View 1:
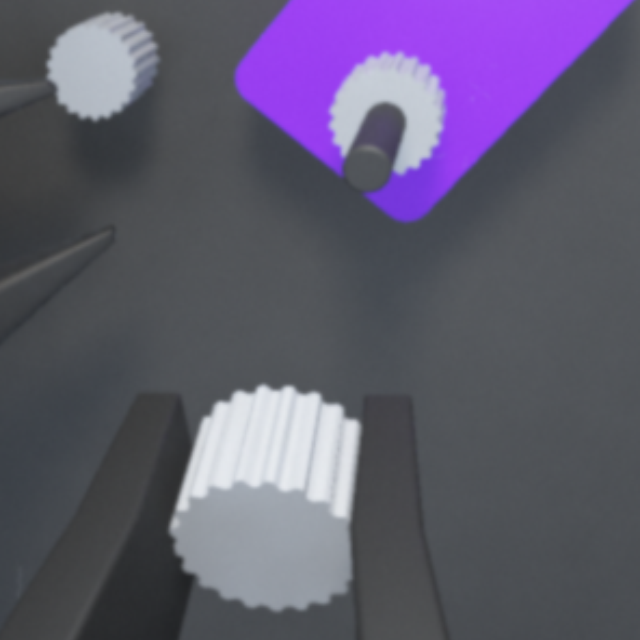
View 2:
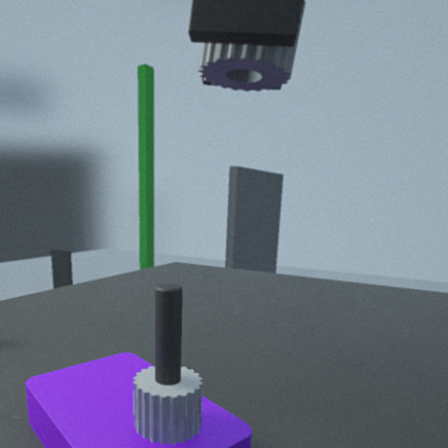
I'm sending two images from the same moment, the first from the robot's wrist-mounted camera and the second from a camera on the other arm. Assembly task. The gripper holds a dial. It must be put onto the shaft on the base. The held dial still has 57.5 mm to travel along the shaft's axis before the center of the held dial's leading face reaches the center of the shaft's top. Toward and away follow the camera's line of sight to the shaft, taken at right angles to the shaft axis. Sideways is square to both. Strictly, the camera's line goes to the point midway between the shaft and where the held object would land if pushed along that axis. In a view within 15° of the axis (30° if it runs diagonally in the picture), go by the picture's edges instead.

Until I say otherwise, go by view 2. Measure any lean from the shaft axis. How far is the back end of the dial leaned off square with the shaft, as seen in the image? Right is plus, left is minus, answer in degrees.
8°
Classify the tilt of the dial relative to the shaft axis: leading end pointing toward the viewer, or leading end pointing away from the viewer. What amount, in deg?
1° toward
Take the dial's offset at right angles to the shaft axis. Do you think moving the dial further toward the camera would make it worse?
Yes
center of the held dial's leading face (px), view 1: (284, 455)
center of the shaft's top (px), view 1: (366, 170)
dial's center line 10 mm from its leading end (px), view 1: (273, 510)
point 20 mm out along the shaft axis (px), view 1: (350, 210)
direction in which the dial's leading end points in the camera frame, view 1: [0.01, -0.61, 0.80]
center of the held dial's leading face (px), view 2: (243, 76)
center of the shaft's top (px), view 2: (168, 286)
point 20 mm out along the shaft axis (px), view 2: (169, 222)
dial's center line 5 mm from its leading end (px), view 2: (247, 54)
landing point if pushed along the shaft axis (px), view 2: (232, 293)
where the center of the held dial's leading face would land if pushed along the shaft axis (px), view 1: (343, 274)
